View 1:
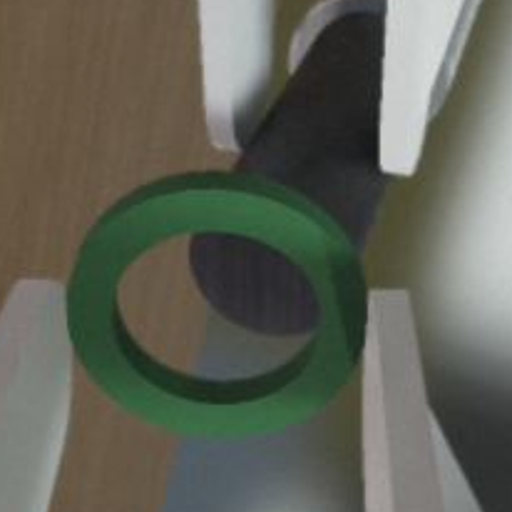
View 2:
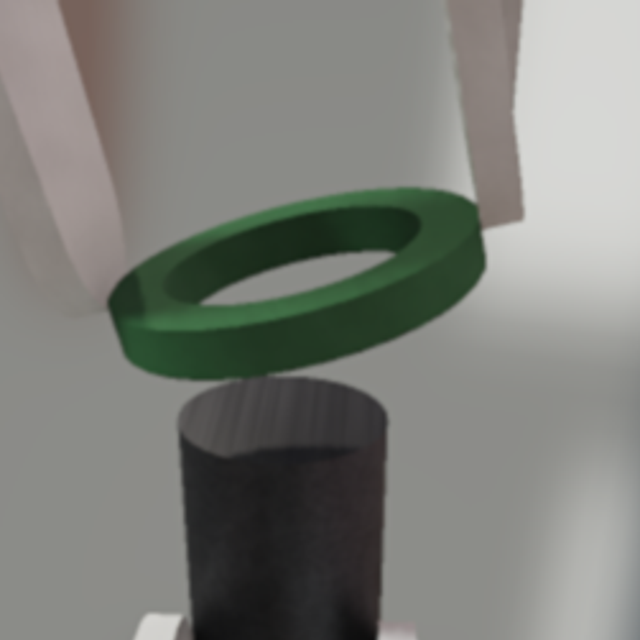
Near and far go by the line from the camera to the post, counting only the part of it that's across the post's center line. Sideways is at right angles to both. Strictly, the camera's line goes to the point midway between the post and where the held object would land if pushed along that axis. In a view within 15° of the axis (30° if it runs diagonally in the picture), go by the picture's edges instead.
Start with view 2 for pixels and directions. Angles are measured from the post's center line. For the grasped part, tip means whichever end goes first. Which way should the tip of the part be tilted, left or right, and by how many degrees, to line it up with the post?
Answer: Left, 13 degrees
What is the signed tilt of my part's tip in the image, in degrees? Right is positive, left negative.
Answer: 13°
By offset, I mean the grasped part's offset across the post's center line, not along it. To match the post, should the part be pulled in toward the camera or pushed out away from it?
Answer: Pushed out
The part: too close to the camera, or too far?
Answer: Too close
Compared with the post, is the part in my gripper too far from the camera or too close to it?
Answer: It's too close to the camera.
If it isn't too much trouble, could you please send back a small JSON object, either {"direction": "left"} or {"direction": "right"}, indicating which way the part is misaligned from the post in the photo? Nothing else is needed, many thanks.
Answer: {"direction": "right"}
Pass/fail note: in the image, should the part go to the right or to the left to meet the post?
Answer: To the left
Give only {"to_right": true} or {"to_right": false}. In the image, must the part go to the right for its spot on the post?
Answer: {"to_right": false}
